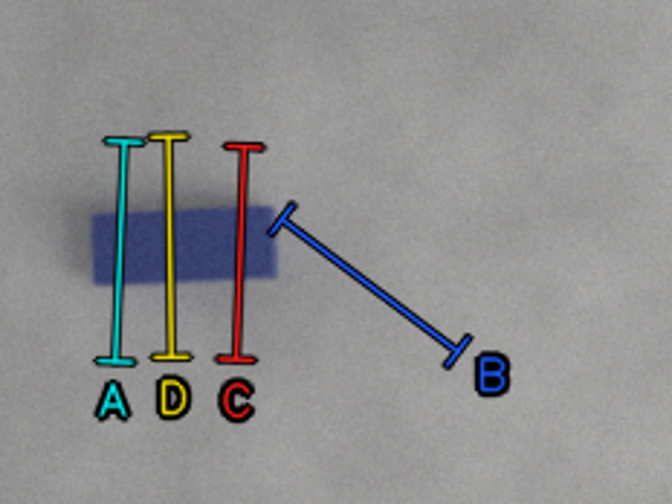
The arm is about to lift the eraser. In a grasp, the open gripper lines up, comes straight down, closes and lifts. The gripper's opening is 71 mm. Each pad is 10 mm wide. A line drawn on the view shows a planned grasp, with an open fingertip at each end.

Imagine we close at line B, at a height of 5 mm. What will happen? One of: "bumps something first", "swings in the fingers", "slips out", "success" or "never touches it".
bumps something first
